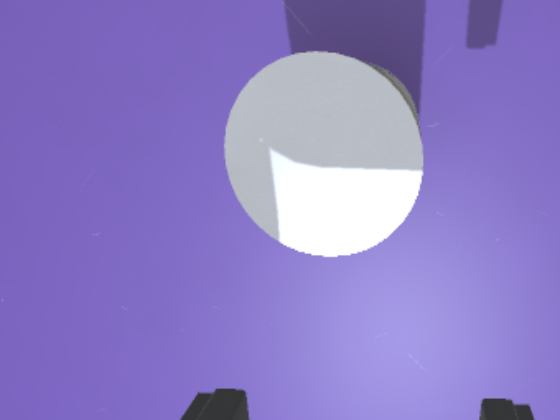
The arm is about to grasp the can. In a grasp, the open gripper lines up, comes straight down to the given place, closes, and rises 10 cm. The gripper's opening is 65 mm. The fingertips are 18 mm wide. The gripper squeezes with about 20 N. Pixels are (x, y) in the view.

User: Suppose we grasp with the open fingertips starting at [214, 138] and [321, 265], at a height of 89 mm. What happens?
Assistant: It slips out as the fingers close.
